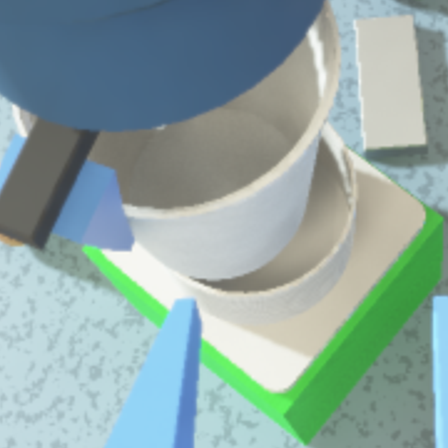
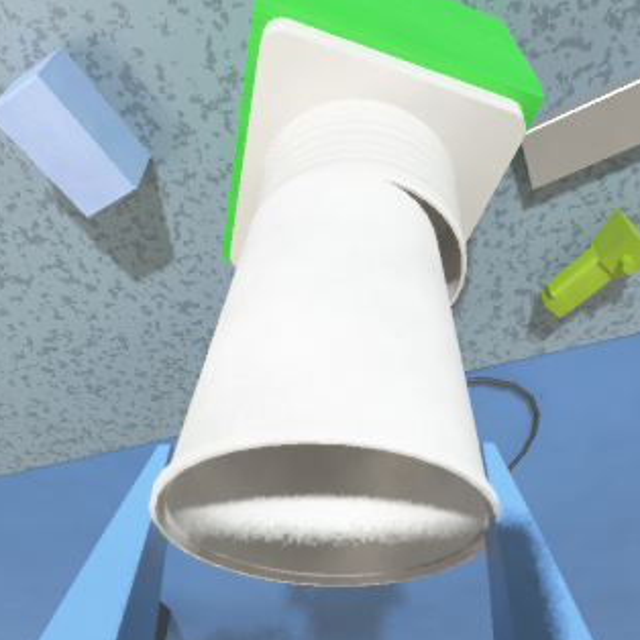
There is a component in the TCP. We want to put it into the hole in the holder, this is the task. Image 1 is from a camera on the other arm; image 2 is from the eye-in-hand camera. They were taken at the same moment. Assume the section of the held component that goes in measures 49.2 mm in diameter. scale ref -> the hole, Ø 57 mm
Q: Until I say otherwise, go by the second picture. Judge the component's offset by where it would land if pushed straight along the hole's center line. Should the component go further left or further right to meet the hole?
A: right

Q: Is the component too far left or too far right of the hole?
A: left

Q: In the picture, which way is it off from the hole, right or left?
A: left

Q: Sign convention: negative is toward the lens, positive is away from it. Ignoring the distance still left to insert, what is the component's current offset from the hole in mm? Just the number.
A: -7

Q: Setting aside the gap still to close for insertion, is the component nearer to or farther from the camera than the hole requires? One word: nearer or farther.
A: nearer

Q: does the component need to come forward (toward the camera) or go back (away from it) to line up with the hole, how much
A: back, 7 mm
